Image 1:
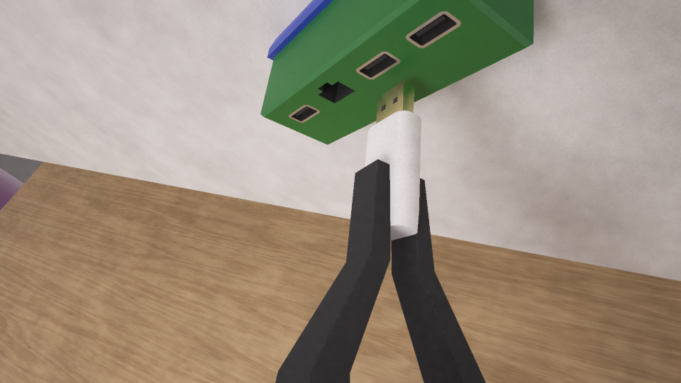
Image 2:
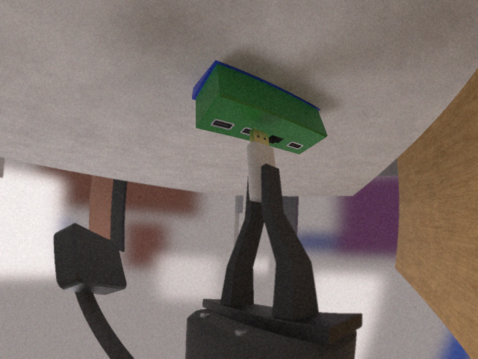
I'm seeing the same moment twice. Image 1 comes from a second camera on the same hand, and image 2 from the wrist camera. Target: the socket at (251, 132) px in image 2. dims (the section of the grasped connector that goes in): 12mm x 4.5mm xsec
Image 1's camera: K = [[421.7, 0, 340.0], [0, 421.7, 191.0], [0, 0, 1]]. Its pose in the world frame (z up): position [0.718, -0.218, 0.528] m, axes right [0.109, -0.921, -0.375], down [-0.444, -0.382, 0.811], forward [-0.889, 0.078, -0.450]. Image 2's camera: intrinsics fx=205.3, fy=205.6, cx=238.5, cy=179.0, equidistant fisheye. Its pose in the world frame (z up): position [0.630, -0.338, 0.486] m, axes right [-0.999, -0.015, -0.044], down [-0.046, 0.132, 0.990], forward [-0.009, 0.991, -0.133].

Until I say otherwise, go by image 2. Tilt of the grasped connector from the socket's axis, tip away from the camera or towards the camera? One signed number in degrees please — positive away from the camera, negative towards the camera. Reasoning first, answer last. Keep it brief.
If it were straight, the grasped connector would be seen about 56° from end-on
It's seen about 53° from end-on
Its rear end leans 56 - 53 = 3° towards the camera, so its tip points away from the camera
Final answer: 3

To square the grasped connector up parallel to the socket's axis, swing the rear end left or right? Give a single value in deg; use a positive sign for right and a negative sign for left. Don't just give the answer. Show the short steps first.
Tip at (258, 132)
20 mm back along its center line: (261, 158)
If it were straight, that would be at (263, 159)
The difference has a component of 2.3 px left
At about 1.64 px/mm, that's 2.3 / 1.64 = 1.4 mm
Its rear end leans asin(1.4 / 20) = 4° that way, so its tip points right
Final answer: 4

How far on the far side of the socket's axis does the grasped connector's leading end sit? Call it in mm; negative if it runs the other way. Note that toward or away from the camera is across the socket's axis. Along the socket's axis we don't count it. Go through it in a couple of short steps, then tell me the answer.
Image 2: tip at (258, 132), socket at (251, 132)
Image 1: tip at (395, 91), socket at (377, 66)
Let g be the gap along the axis, d the offset away from image 2's camera, and s the offset to the right in image 2
s ≈ 5.0 mm
In image 2 it looks 0.9 mm out along the axis: 0.83 g + 0.56 d - 0.01 s = 0.9
In image 1 it looks 6.7 mm across the axis (right is positive): -0.99 d + 0.11 s = 6.7
Solving: g = 5.3 mm, d = -6.2 mm
Final answer: -6.2

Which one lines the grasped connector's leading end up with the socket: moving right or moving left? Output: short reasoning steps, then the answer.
Tip at (258, 132), socket at (251, 132)
Gap along the axis ≈ 5.4 mm
Pushed straight in, it lands at (257, 125)
Its miss has a component of 7.3 px right
Scale that way ≈ 1.47 px/mm
Offset = 7.3 / 1.47 = 5.0 mm
Final answer: Left
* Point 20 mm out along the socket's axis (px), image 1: (369, 124)
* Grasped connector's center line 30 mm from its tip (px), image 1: (390, 179)
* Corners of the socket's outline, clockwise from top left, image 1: (358, 70), (384, 53), (397, 61), (371, 77)
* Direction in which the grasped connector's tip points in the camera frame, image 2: [-0.03, -0.91, 0.41]
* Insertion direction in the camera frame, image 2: [-0.11, -0.92, 0.37]
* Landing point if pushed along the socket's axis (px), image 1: (397, 77)

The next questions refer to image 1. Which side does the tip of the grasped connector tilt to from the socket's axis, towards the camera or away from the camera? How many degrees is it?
Away, 4 degrees

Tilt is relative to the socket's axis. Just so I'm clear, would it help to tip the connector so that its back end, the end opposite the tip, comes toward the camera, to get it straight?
No
